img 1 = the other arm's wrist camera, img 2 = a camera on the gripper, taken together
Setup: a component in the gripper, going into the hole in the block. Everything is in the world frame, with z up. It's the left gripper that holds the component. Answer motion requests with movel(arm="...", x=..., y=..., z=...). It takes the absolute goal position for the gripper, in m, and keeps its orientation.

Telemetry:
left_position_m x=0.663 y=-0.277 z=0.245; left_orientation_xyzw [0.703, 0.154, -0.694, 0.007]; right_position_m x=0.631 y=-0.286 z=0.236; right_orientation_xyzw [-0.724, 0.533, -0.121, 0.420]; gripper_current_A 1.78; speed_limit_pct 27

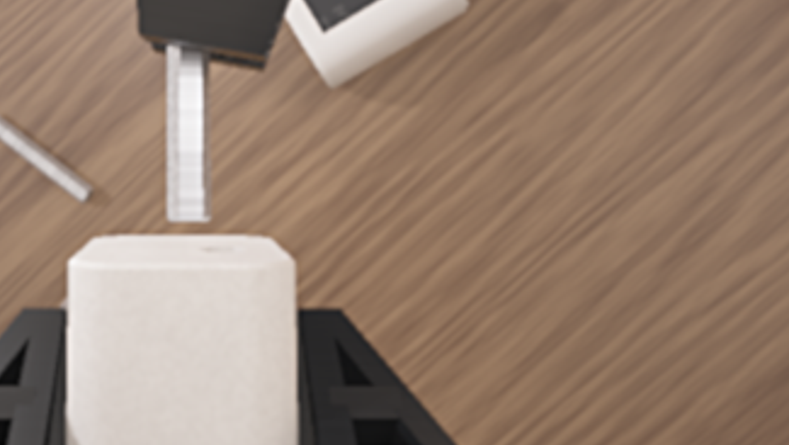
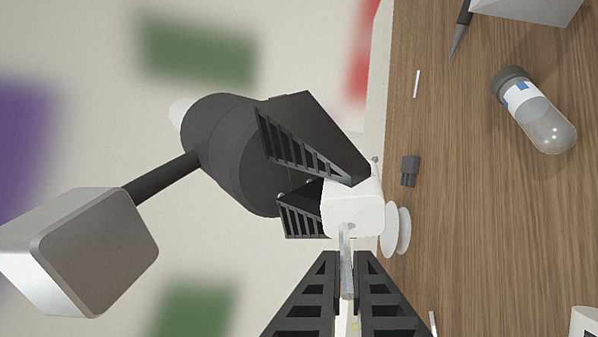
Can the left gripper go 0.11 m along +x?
movel(arm="left", x=0.773, y=-0.277, z=0.245)
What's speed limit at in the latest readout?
27%
